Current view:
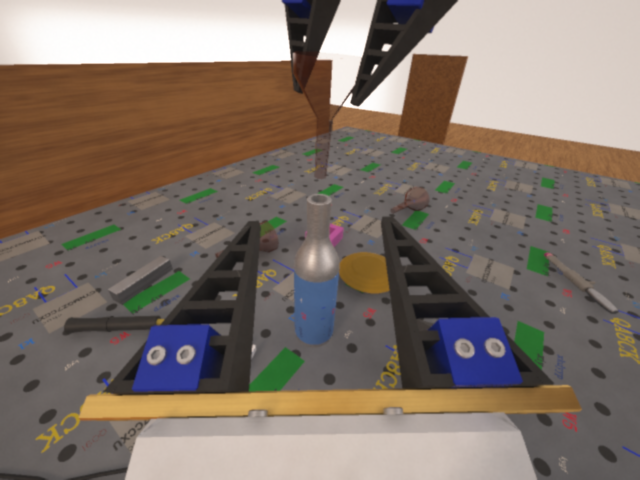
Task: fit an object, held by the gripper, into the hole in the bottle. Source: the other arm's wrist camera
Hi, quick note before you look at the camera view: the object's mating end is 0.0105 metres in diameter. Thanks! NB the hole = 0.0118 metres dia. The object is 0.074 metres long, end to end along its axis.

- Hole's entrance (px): (319, 198)
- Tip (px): (320, 176)
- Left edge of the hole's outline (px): (310, 198)
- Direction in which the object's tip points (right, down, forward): [-0.06, 0.80, 0.59]
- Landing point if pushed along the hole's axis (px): (319, 190)
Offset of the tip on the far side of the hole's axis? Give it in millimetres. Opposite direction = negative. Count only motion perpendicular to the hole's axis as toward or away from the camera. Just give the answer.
14.2
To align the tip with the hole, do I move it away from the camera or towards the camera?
Towards
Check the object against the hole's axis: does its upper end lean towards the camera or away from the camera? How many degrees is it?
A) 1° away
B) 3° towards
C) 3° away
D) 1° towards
B
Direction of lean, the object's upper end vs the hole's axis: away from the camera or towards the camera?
Towards
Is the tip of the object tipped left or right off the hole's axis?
Left
